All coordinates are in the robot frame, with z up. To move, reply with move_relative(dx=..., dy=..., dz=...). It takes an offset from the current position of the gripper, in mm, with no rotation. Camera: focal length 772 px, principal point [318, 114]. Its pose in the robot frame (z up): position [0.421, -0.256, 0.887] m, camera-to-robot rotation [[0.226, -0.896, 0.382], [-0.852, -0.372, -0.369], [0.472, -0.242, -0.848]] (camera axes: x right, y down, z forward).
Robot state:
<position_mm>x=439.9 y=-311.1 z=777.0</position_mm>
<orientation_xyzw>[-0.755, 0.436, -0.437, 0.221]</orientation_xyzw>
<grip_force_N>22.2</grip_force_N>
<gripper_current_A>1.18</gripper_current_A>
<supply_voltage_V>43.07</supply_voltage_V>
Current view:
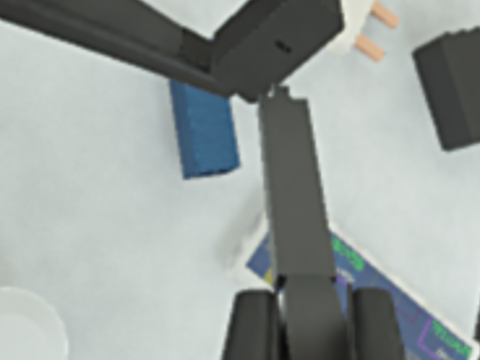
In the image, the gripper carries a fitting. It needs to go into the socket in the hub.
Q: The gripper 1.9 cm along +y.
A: move_relative(dx=0.0, dy=19.0, dz=0.0)
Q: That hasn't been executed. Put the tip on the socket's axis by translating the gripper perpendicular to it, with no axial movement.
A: move_relative(dx=0.7, dy=-0.3, dz=1.1)
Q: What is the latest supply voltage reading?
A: 43.07 V
